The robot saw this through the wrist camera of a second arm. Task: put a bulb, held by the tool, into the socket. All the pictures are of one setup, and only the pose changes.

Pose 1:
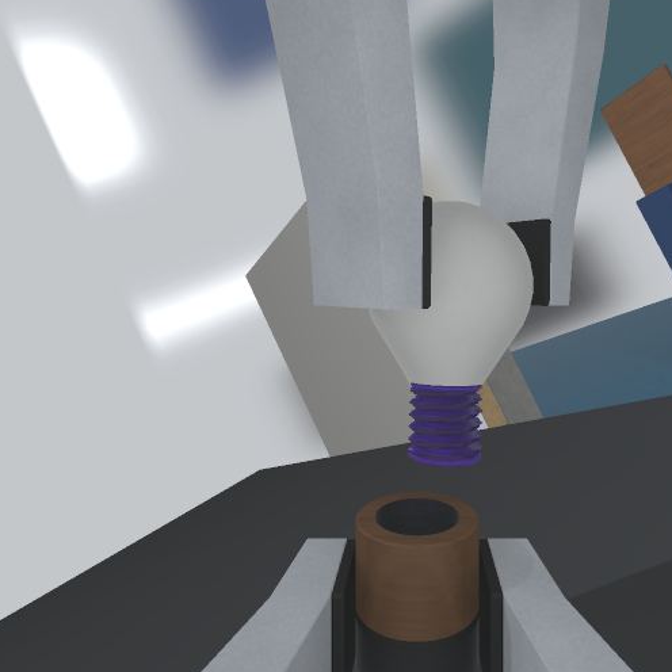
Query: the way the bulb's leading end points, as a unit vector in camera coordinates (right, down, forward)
[-0.03, 1.00, -0.07]

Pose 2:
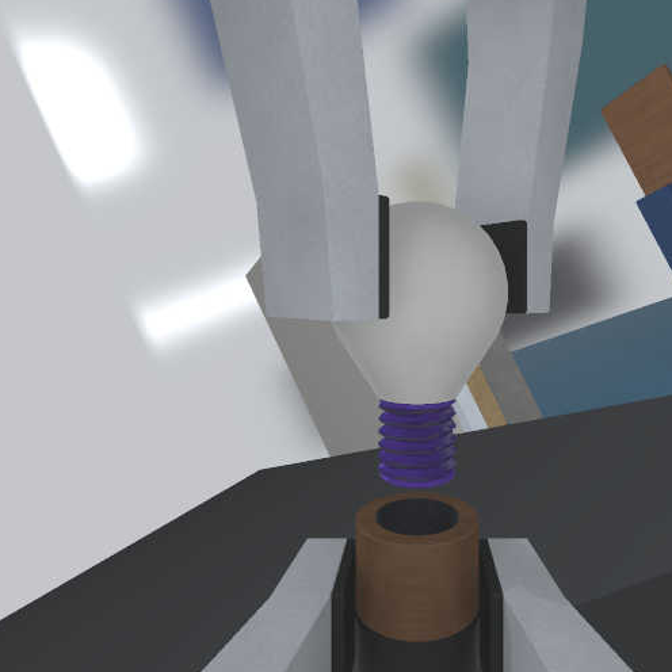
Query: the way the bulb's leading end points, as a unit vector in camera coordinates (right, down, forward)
[0.00, 1.00, 0.00]

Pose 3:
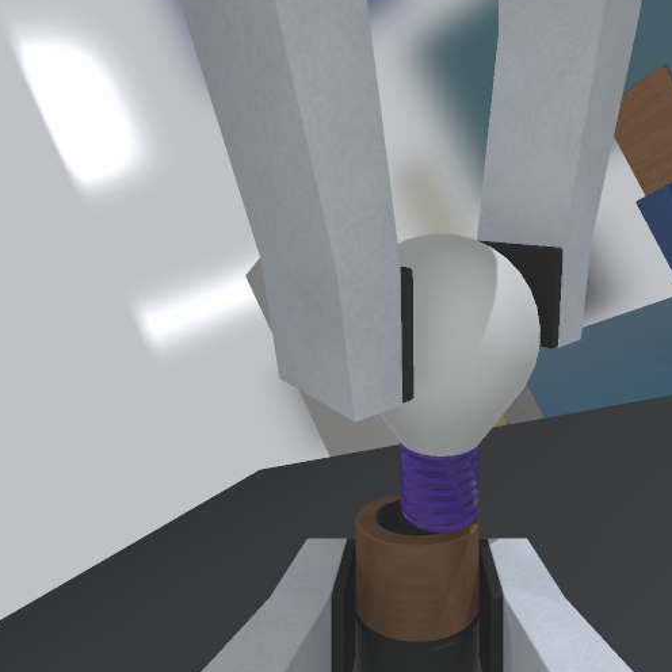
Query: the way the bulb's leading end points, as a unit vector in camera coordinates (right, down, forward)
[0.01, 0.98, 0.20]

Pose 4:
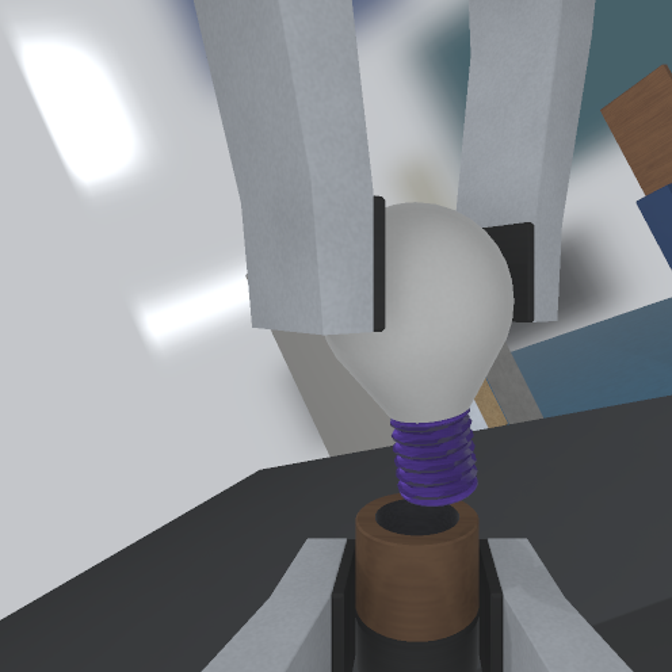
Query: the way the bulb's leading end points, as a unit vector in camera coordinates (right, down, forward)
[0.12, 0.99, 0.09]

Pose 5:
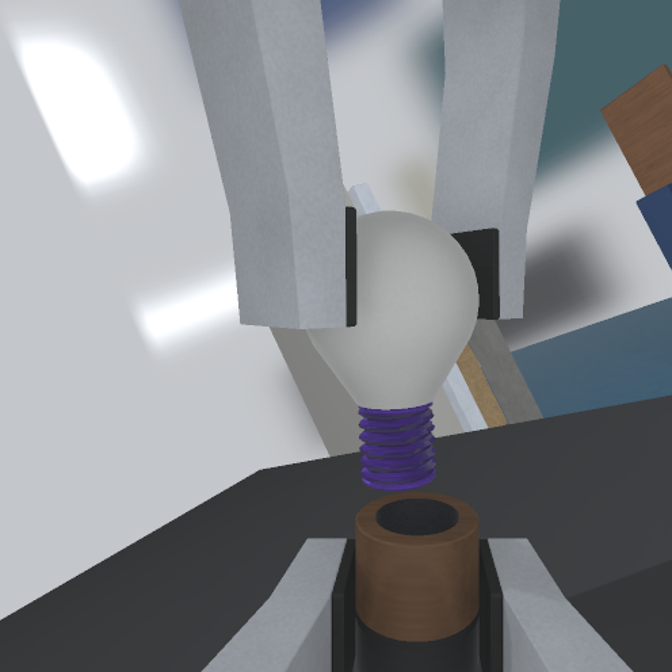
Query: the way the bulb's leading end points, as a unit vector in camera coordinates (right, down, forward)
[0.05, 1.00, 0.00]

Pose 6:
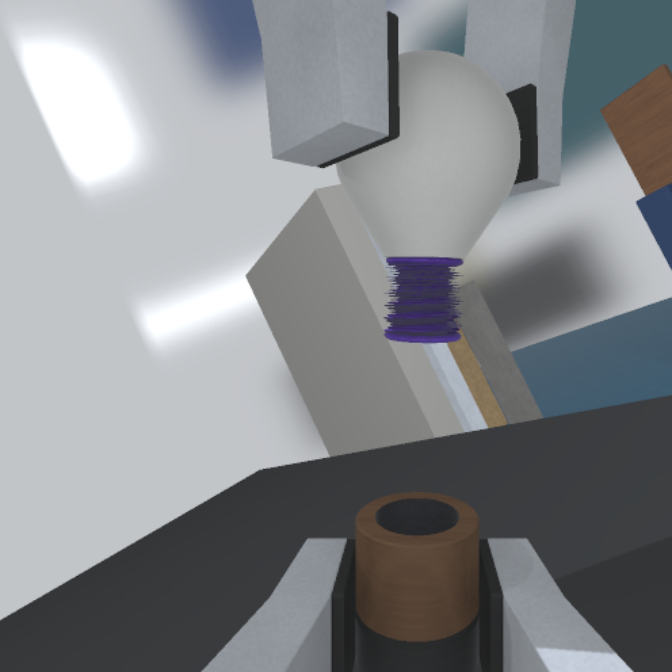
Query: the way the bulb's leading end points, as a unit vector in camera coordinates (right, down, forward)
[-0.02, 1.00, 0.04]

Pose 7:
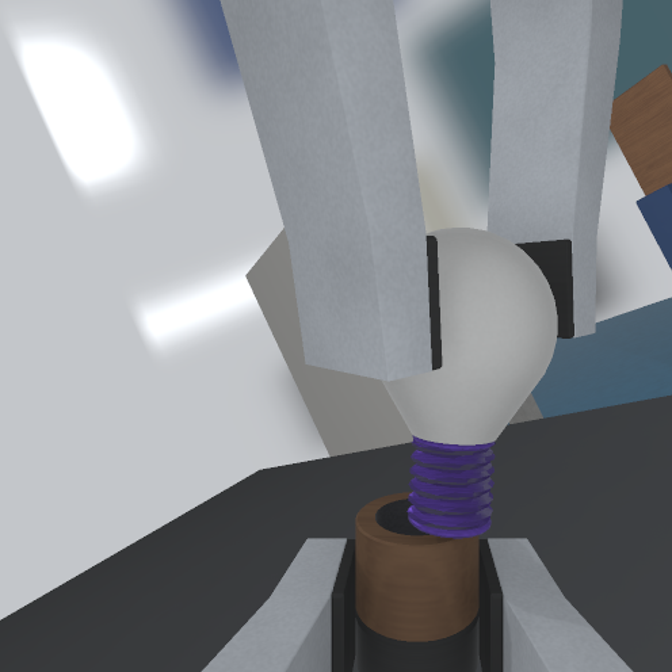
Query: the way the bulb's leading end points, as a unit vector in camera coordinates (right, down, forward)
[-0.05, 1.00, -0.06]

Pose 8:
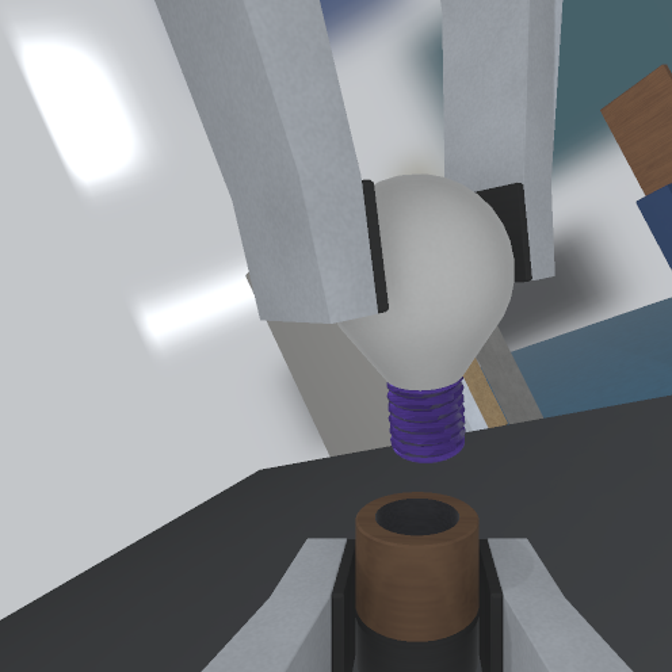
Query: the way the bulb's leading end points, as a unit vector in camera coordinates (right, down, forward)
[0.06, 0.96, 0.26]
